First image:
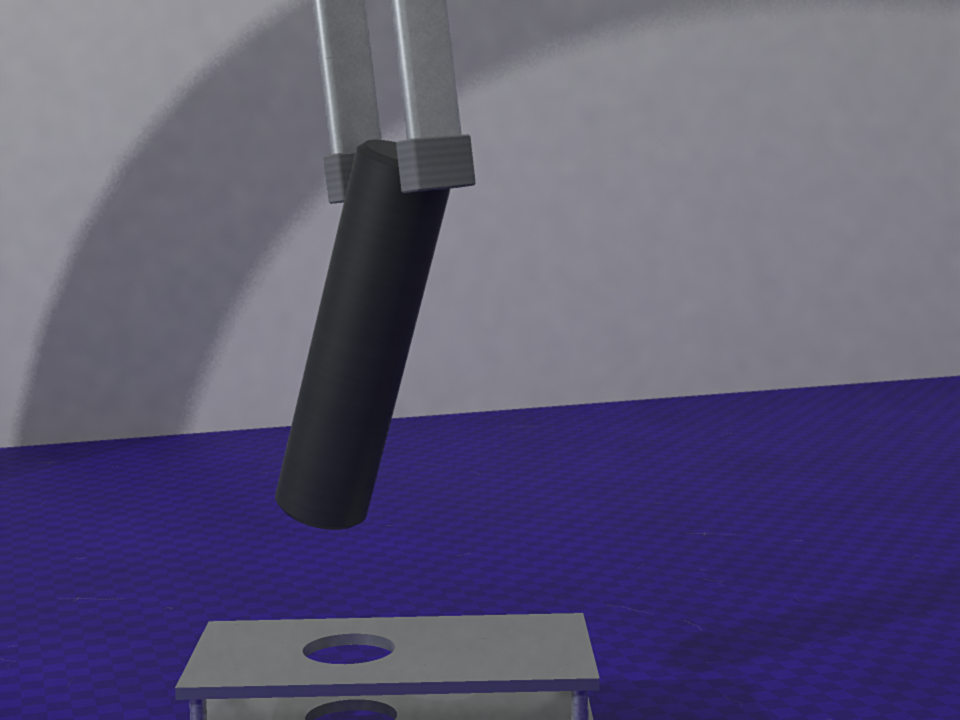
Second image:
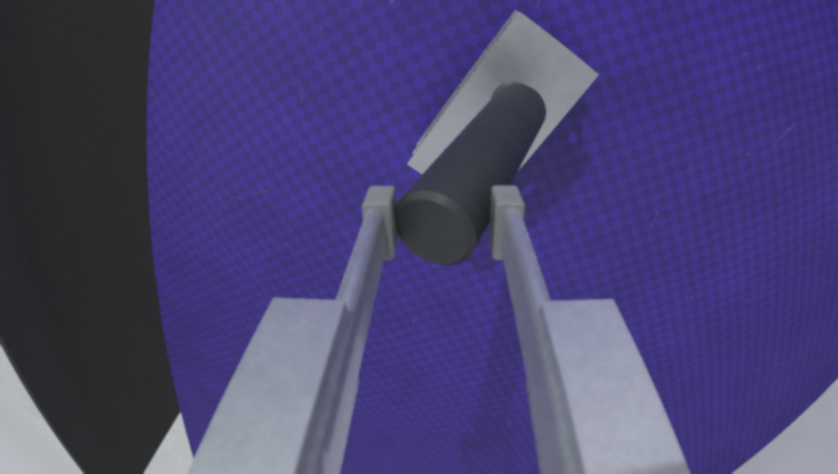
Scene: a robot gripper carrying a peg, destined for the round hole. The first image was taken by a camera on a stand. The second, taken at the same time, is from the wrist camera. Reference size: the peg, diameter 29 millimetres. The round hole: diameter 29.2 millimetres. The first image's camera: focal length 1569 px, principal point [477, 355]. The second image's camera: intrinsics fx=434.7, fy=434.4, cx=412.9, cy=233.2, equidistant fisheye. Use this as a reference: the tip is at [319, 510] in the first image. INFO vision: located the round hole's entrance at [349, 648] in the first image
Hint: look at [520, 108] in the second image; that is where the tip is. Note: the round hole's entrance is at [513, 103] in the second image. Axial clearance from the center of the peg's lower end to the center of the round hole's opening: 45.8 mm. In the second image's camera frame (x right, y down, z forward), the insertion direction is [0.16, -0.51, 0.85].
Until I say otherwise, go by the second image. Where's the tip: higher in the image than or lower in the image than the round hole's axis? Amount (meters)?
Higher, 0.008 m
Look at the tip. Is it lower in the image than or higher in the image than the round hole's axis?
Higher
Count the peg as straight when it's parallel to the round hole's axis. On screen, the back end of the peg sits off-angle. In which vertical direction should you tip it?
Up
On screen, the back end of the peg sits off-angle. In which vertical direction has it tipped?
Down
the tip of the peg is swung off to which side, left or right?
right
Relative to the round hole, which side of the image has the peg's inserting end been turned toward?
Right
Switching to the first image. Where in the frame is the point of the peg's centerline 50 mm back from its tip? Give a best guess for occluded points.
[356, 362]
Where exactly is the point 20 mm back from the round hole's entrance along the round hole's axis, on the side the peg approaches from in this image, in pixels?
[346, 587]
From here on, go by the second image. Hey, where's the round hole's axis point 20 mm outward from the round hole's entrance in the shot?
[515, 111]
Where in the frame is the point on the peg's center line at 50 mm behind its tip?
[492, 147]
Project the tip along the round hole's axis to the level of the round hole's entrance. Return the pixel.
[515, 90]
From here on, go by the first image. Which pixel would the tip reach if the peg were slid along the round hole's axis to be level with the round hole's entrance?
[324, 653]
